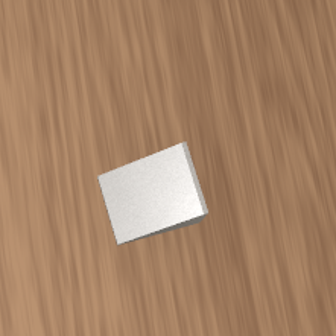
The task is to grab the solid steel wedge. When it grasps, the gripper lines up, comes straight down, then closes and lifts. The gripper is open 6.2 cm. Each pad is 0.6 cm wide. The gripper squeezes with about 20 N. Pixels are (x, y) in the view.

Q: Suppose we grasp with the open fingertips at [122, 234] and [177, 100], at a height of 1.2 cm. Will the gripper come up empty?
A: Yes.
